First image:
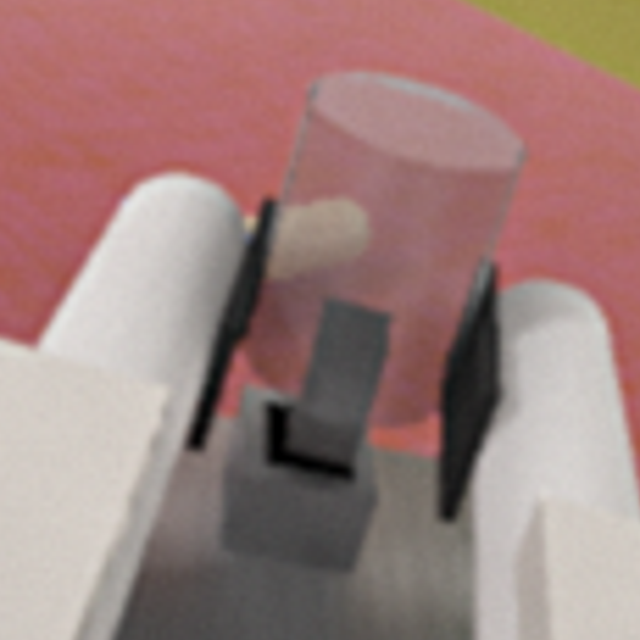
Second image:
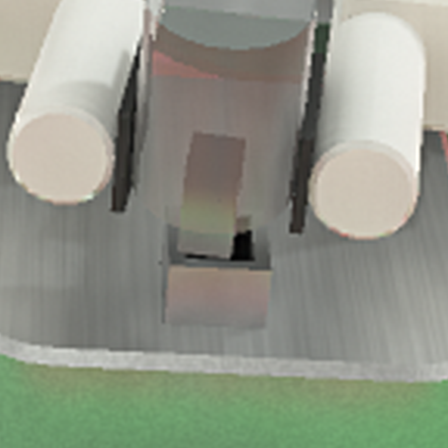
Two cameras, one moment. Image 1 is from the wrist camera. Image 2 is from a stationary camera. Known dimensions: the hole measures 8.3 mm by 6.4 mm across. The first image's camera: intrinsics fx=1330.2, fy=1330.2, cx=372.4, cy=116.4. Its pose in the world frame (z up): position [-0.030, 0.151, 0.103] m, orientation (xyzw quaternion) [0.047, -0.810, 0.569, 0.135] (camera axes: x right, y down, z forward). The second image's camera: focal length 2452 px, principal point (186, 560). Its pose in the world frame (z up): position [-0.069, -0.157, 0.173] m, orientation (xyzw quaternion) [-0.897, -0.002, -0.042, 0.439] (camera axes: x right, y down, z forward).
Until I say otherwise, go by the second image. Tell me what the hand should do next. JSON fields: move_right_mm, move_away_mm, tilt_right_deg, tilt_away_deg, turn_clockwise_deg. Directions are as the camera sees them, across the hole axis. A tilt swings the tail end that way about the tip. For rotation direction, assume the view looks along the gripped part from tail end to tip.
{"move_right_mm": 1.1, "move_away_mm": 0.7, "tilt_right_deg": 0, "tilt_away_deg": 2, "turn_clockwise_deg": -8}
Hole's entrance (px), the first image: (308, 439)
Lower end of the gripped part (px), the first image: (323, 434)
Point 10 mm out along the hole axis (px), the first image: (342, 329)
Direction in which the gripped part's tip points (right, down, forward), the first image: [-0.27, 0.92, 0.28]
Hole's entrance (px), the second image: (217, 237)
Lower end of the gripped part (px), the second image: (207, 237)
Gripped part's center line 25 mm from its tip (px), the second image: (229, 16)
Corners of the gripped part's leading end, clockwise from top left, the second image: (185, 215), (237, 221), (230, 259), (177, 253)
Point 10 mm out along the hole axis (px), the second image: (226, 150)
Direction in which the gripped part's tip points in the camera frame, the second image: [-0.08, 0.76, 0.64]
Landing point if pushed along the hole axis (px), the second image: (207, 239)
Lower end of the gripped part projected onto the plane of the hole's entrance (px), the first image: (322, 437)

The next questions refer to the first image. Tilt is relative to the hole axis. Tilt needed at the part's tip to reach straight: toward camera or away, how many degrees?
Away, 2°

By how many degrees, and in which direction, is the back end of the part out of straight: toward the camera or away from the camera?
2°, away from the camera
